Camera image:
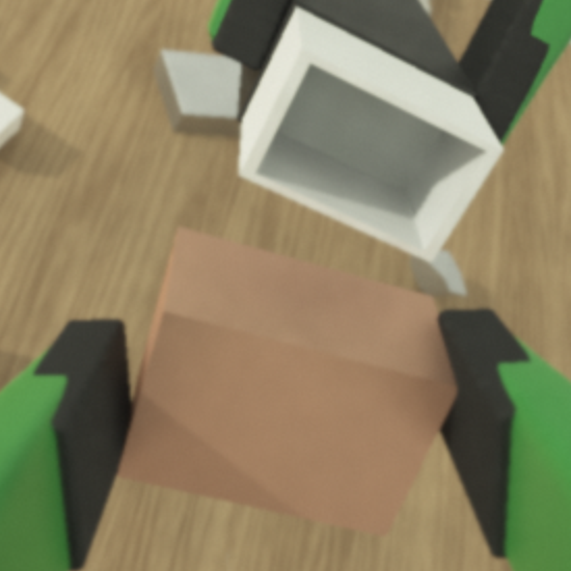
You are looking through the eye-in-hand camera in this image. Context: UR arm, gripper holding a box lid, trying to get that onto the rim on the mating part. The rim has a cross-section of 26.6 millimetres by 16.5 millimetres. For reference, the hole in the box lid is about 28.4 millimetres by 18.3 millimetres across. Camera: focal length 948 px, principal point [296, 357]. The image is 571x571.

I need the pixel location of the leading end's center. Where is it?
[281, 336]
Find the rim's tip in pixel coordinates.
[370, 162]
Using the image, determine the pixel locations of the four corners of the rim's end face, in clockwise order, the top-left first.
[301, 48], [503, 149], [431, 262], [239, 175]
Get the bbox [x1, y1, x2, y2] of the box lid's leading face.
[137, 225, 432, 432]
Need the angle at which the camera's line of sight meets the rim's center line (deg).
22
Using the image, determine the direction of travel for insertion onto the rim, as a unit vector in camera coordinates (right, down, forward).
[-0.03, -0.54, 0.84]
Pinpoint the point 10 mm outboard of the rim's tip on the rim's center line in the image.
[379, 195]
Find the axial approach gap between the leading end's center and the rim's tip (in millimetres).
1.9
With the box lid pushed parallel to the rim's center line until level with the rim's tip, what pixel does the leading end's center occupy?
[281, 329]
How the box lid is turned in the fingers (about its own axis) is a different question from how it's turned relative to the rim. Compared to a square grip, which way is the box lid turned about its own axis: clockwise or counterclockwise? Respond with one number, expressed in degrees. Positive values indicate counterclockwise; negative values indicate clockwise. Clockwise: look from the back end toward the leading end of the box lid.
-19
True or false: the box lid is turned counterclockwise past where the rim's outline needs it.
True
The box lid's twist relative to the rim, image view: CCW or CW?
CCW
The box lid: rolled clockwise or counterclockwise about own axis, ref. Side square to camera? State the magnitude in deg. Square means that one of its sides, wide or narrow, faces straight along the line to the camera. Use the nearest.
19° clockwise
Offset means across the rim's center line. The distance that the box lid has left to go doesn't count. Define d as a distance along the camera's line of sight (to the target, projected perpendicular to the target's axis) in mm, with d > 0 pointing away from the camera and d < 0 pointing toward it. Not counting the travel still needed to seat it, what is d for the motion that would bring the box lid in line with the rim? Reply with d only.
-21.3
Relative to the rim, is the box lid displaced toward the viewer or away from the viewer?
Away from the viewer
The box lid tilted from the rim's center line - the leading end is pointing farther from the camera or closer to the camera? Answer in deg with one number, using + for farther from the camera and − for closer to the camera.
0
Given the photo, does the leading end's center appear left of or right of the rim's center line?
left
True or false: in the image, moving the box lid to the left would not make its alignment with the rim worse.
False
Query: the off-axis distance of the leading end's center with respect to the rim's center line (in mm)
25.2
